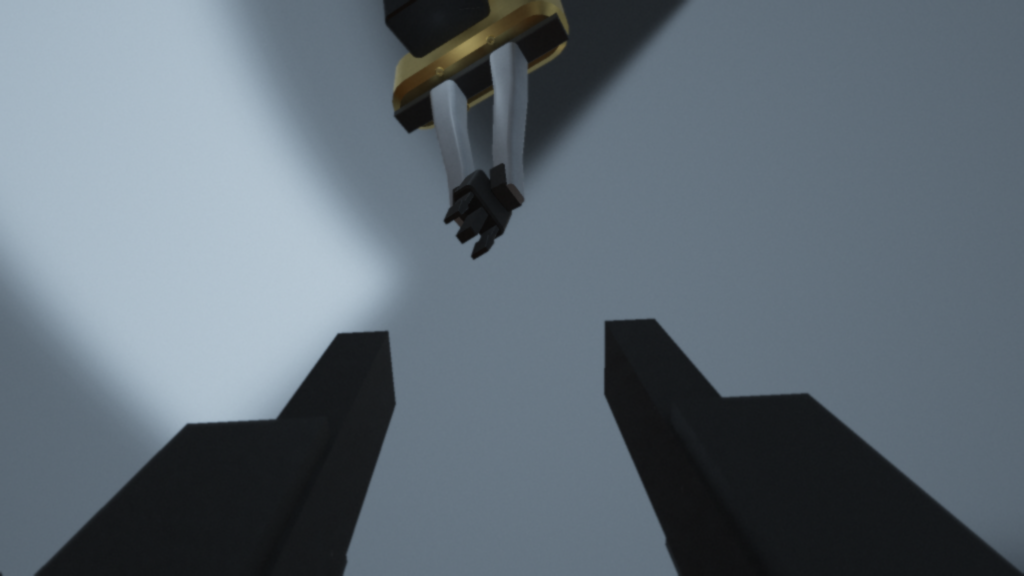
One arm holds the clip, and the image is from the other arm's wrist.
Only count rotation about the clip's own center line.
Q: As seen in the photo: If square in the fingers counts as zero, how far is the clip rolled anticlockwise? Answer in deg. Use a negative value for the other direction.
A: +6

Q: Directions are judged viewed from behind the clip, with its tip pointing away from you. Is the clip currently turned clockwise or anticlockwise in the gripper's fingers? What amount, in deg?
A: clockwise, 6 deg

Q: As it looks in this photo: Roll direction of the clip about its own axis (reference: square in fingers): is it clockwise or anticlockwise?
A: anticlockwise

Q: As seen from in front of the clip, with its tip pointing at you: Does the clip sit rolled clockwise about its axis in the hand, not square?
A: no
